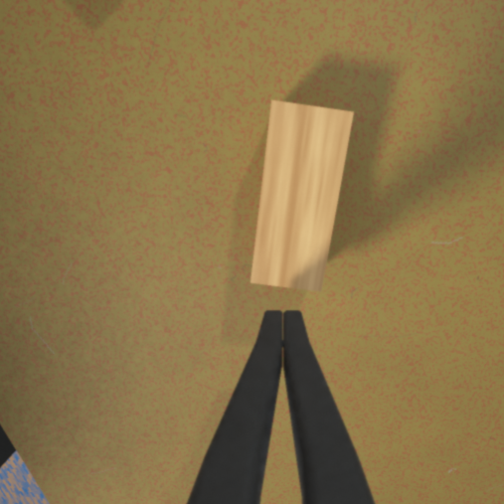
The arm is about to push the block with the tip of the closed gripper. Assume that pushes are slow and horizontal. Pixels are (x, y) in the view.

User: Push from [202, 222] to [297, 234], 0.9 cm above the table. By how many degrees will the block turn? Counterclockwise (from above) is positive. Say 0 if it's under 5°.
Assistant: 36
